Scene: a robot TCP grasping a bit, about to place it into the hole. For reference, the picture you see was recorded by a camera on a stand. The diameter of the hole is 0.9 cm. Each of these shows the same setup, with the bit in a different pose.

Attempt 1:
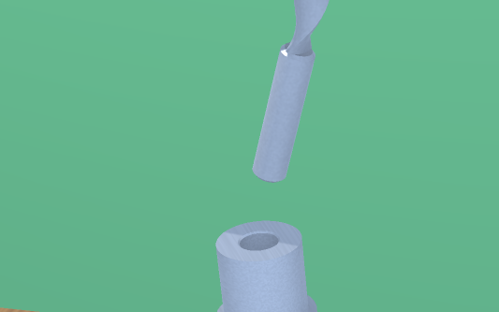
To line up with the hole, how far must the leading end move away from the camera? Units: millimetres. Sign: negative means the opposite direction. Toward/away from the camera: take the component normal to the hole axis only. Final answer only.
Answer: 2
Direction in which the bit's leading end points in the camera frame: [-0.23, 0.80, 0.55]

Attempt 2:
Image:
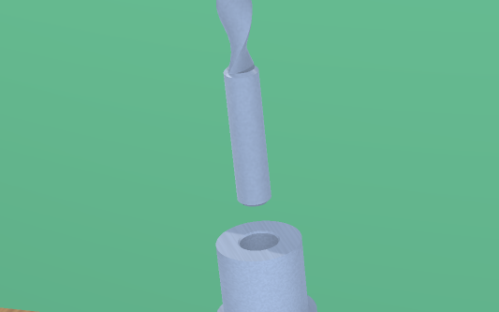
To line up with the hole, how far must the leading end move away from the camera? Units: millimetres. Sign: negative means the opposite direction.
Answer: 0
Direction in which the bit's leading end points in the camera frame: [0.07, 0.87, 0.48]

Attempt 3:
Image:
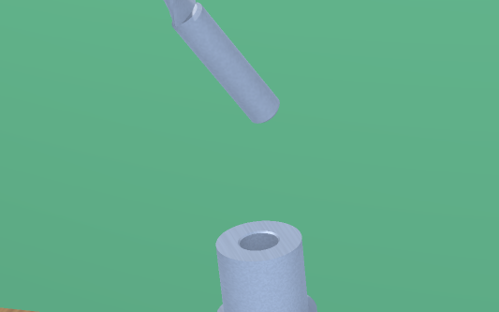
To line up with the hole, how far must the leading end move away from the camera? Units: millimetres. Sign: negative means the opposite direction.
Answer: -2
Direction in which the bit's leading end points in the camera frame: [0.50, 0.59, 0.63]

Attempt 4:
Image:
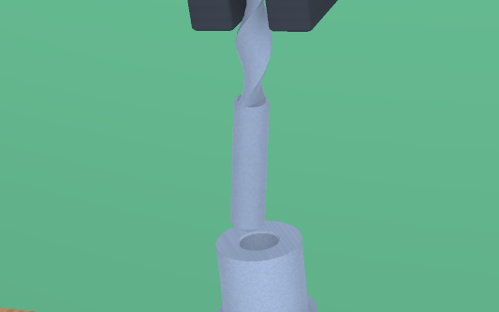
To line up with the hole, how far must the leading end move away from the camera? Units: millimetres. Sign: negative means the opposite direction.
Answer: 5
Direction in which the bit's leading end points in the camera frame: [-0.06, 0.80, 0.60]
